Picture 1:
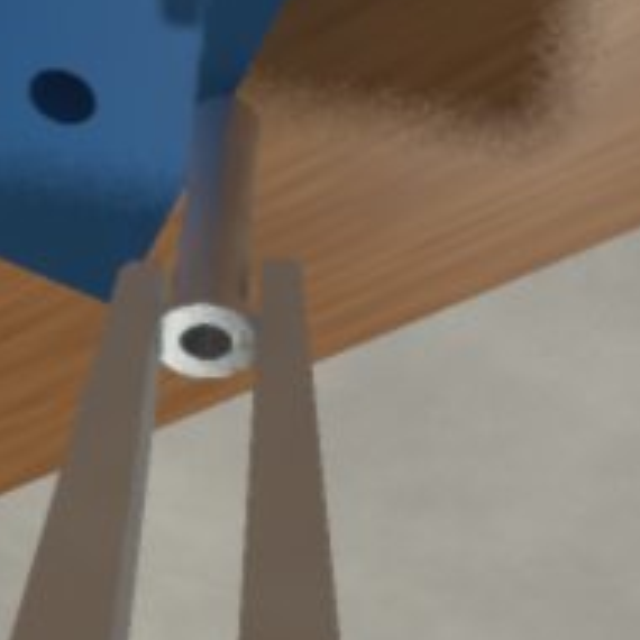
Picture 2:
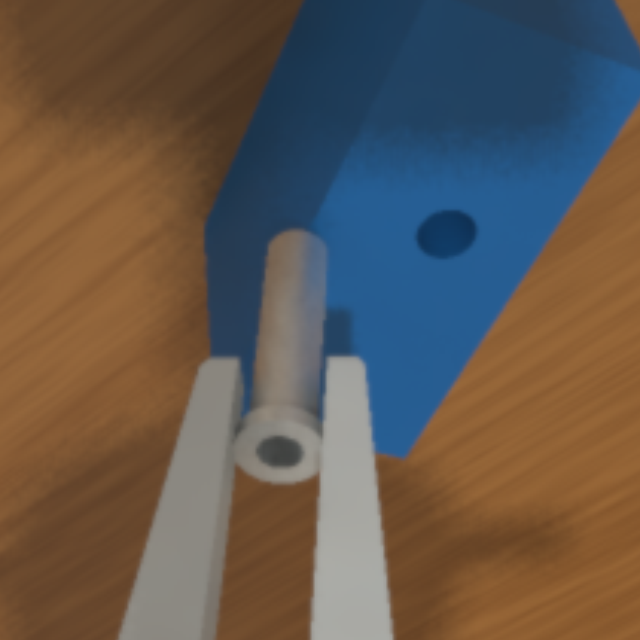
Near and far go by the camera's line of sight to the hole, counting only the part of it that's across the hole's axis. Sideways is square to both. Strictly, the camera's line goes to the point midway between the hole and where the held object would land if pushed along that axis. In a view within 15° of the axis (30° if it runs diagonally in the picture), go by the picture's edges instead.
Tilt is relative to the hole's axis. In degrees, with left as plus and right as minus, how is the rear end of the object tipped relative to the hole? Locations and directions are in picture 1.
-7°
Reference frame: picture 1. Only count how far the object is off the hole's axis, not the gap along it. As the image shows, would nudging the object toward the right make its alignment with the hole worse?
Yes
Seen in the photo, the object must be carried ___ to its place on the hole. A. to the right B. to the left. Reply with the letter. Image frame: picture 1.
B
